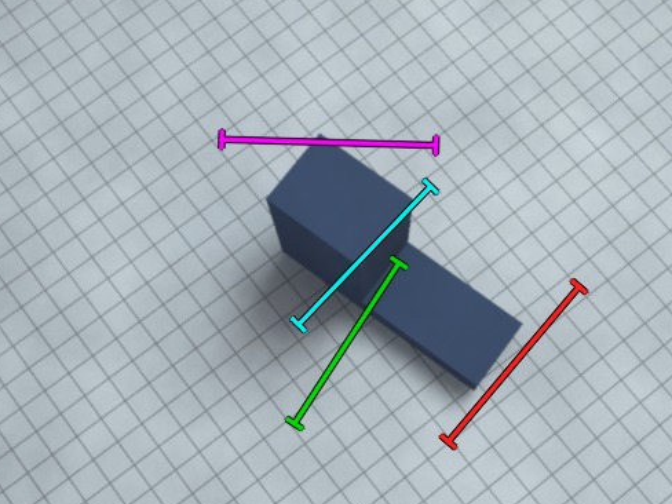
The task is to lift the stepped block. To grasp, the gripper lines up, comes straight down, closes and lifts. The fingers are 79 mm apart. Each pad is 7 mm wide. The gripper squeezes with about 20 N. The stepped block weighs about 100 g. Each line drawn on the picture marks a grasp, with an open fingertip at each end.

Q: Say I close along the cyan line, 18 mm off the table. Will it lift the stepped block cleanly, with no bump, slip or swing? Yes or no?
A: Yes
